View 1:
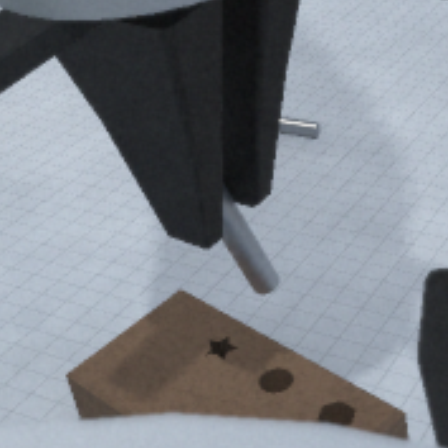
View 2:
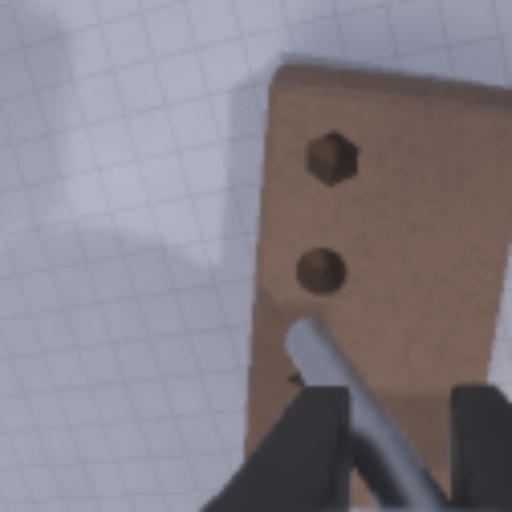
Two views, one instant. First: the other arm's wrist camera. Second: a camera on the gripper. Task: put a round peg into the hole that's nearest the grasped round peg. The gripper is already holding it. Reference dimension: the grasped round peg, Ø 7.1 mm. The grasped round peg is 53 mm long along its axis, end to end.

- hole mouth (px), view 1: (276, 379)
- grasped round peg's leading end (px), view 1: (265, 282)
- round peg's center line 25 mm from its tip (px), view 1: (229, 223)
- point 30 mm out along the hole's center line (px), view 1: (259, 292)
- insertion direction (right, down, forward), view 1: [0.20, 0.78, 0.59]
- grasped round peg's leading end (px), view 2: (309, 340)
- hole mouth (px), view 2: (321, 272)
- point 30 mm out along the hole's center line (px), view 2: (308, 345)
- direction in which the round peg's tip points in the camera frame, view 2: [-0.32, -0.42, 0.85]
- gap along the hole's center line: 35 mm
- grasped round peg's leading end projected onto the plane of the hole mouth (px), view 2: (324, 254)
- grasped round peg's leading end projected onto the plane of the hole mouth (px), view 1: (285, 386)

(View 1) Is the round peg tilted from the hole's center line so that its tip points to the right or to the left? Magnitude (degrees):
right, 13 deg

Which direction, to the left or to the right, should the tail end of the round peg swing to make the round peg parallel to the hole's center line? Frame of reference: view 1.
right

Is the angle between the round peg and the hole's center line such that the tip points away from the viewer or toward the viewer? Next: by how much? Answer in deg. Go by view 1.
away, 14 deg

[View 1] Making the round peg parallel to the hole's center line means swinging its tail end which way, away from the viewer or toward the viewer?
away

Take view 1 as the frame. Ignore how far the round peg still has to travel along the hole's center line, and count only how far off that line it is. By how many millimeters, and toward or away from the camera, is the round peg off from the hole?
3 mm toward the camera.

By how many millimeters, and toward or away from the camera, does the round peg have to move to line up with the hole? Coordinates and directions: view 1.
3 mm away from the camera.

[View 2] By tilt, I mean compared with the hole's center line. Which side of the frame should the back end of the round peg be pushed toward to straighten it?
Left

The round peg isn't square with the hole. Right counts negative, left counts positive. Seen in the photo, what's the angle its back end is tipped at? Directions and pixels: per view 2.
-19°
